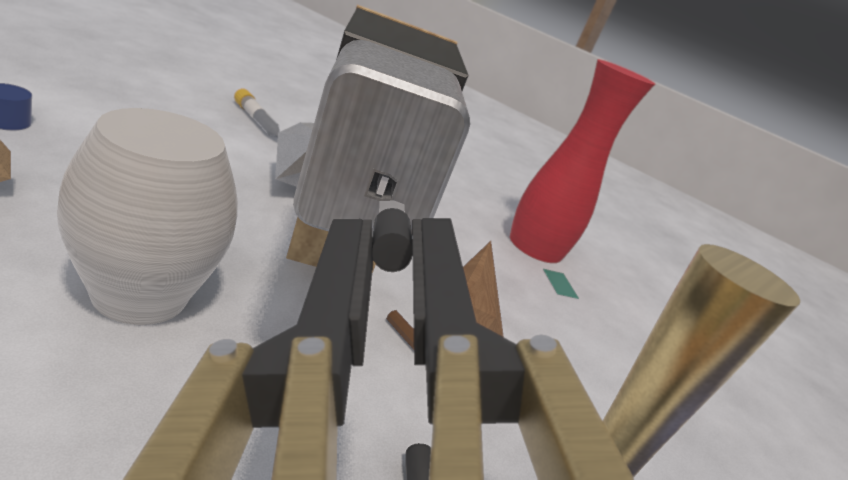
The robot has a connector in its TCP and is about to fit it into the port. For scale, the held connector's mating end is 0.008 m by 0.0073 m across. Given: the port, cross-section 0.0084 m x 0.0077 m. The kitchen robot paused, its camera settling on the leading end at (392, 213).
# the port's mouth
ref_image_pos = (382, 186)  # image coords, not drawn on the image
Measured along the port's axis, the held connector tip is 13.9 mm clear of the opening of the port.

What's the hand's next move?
Swing the connector's tail end 9 degrees away from the camera, pivoting on its leading end. Twist it 19 degrees clockwise, as seen from its tail end. Shift the connector 3.6 mm left and 2.2 mm towards the camera. Then push it straight in.
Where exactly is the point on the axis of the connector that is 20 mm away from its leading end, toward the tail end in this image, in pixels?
(392, 235)
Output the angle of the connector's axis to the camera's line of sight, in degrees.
17
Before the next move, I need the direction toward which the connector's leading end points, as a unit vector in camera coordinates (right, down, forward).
[-0.05, -0.34, 0.94]
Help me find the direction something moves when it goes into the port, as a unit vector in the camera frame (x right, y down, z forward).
[-0.03, -0.49, 0.87]
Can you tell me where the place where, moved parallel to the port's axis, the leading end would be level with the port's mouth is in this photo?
(393, 193)
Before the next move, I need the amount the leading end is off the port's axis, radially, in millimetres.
4.2
